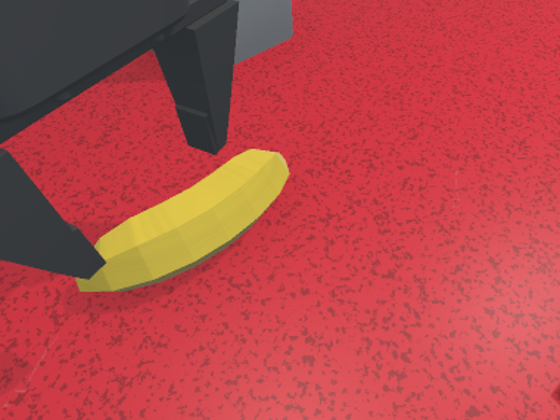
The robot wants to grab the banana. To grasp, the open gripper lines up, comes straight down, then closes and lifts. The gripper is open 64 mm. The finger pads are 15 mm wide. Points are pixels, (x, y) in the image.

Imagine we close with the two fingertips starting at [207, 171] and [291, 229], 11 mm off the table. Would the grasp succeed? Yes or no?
Yes
